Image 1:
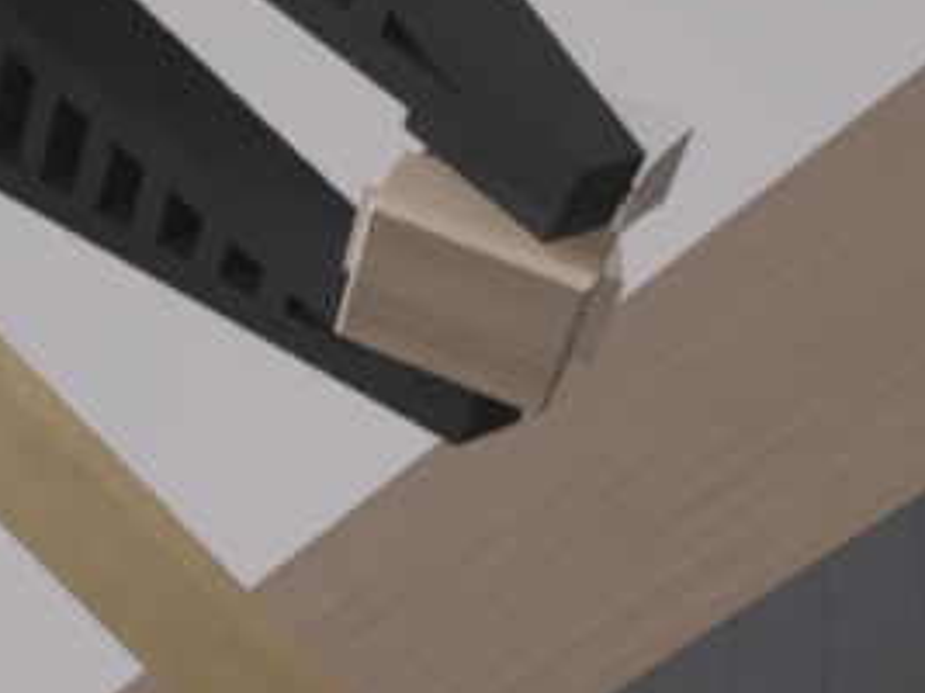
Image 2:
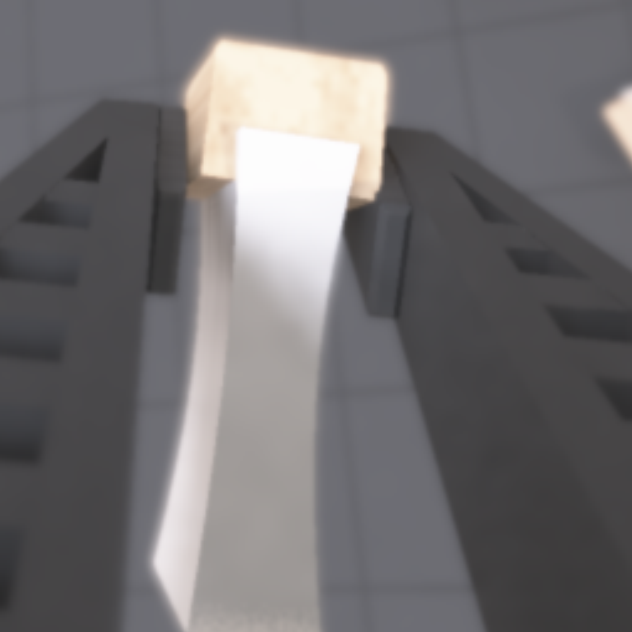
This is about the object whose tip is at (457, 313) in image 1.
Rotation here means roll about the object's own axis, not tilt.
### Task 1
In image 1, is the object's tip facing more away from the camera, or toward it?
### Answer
toward
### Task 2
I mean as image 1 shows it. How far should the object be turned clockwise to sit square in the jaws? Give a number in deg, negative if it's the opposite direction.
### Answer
4
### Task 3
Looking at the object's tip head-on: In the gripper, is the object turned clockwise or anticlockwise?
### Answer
anticlockwise
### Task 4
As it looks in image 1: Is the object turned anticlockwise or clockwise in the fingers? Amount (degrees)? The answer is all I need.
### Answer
anticlockwise, 4°
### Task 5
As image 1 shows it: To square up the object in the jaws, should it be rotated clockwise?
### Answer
yes
